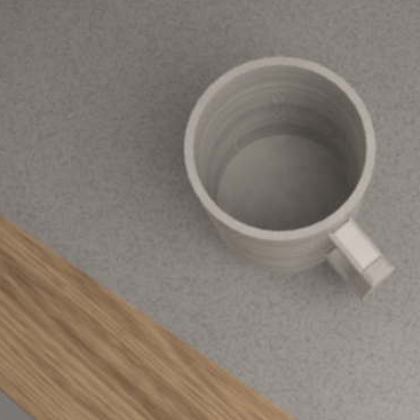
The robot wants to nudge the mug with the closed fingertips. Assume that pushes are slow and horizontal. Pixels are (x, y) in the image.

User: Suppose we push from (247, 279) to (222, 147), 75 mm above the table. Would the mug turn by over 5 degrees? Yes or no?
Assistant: Yes
